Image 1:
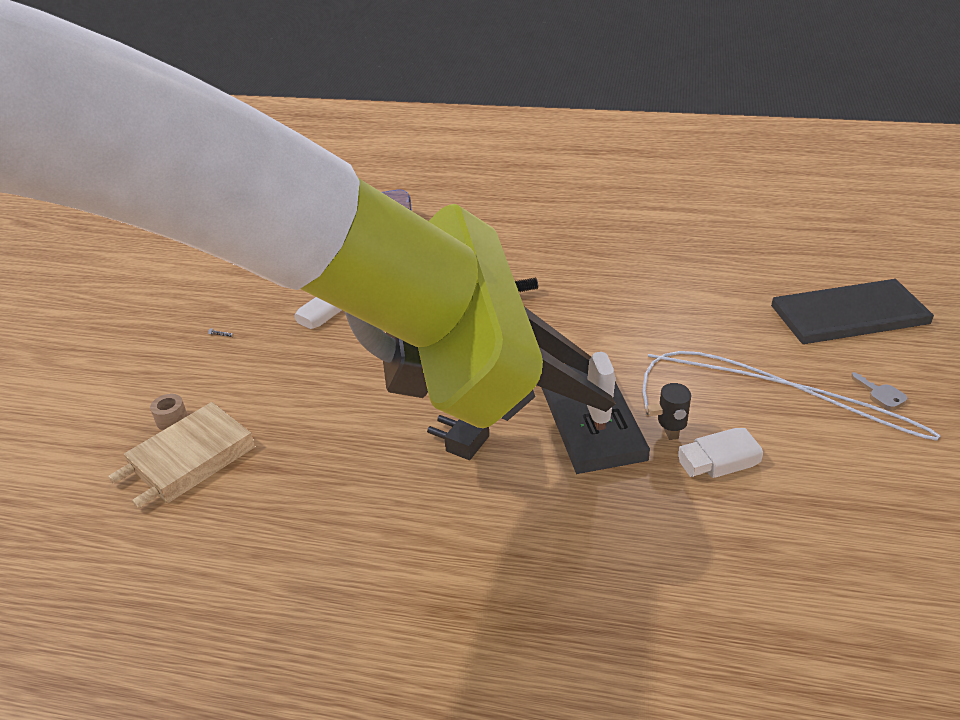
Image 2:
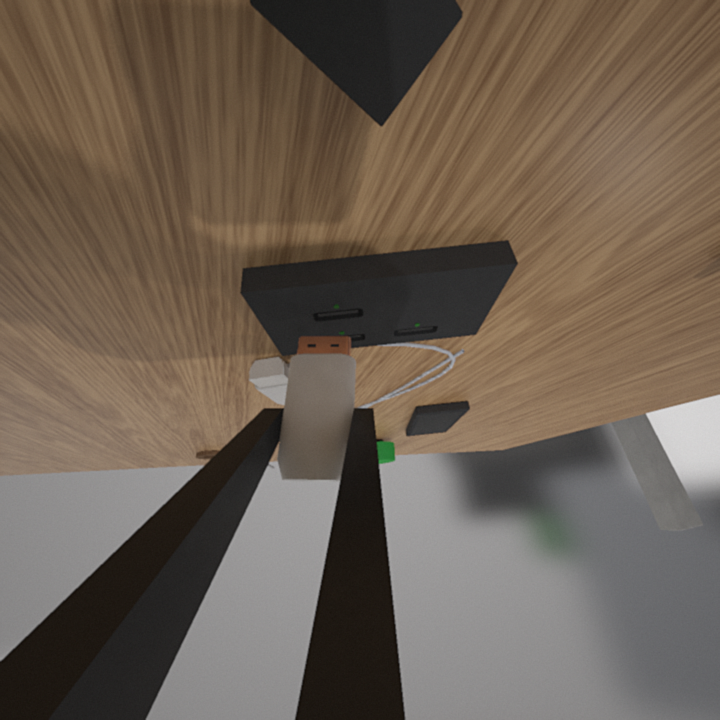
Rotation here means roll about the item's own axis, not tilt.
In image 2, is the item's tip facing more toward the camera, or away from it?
Away
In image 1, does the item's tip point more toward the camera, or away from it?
Away
